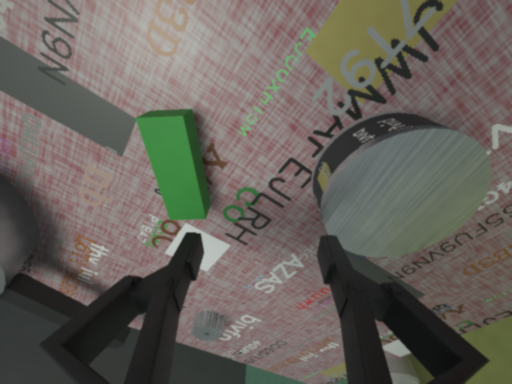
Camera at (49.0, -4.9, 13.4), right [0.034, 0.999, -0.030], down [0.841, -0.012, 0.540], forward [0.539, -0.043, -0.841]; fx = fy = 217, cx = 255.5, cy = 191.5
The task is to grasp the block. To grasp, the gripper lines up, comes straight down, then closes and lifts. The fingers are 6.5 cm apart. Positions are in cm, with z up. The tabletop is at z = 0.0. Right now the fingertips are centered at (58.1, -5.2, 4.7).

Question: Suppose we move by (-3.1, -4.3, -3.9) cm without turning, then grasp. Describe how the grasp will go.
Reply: It's held firmly, and lifts cleanly.
